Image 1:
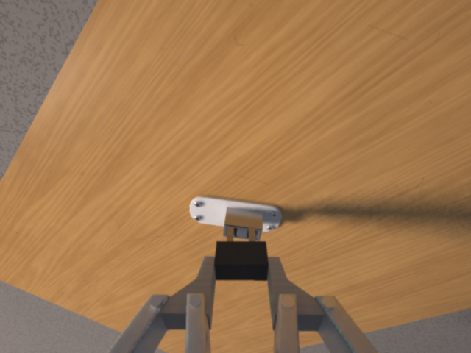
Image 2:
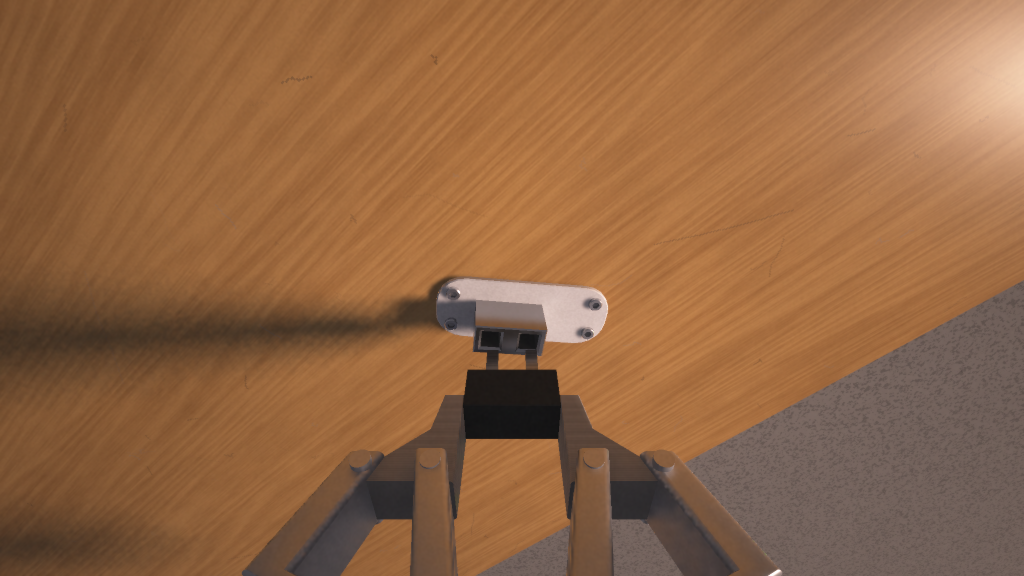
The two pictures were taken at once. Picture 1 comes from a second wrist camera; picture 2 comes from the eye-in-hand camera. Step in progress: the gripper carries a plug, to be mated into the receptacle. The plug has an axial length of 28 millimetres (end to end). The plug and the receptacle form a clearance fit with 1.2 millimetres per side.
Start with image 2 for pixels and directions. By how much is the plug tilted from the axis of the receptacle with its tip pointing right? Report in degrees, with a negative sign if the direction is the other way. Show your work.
Tip at (511, 354)
20 mm back along its center line: (511, 401)
If it were straight, that would be at (516, 401)
The difference has a component of 4.3 px left
At about 3.6 px/mm, that's 4.3 / 3.6 = 1.2 mm
Its back end leans asin(1.2 / 20) = 3° that way, so its tip points right
Answer: 3
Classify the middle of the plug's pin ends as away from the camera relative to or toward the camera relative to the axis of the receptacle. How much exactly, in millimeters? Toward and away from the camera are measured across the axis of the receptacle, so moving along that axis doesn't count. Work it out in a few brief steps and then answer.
Image 2: tip at (511, 354), receptacle at (509, 342)
Image 1: tip at (241, 228), receptacle at (242, 233)
Let g be the gap along the axis, d the offset away from image 2's camera, and s the offset to the right in image 2
s ≈ 0.3 mm
In image 2 it looks 4.0 mm out along the axis: 0.62 g + 0.78 d = 4.0
In image 1 it looks -2.5 mm out along the axis: 0.75 g - 0.65 d + 0.08 s = -2.5
Solving: g = 0.6 mm, d = 4.6 mm
Answer: away, 4.6 mm
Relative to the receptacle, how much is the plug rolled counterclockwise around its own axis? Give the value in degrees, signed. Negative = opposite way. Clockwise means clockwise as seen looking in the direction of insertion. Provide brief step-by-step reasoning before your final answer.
Across its tip, its midline runs from (487, 354) to (536, 354)
Matched to the receptacle, that would run from (487, 352) to (536, 356)
So it's rolled about 7° counterclockwise
Answer: 7
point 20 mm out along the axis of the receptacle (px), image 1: (240, 263)
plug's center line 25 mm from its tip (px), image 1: (241, 268)
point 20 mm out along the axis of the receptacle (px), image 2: (513, 387)
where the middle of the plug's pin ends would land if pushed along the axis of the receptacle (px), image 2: (511, 353)
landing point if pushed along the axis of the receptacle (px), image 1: (241, 227)
